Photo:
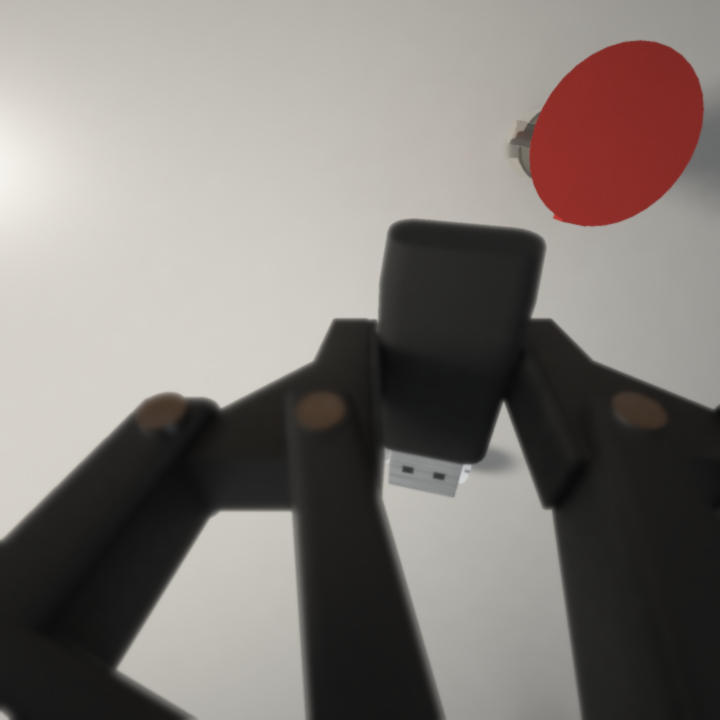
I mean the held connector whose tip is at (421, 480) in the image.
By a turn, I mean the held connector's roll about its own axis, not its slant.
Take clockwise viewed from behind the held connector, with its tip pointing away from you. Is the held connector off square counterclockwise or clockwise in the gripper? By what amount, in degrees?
Clockwise, 14°

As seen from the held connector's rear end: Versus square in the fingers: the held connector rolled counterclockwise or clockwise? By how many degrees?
Clockwise, 14°

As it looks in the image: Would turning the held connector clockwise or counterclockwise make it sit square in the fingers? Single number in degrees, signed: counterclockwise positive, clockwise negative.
+14
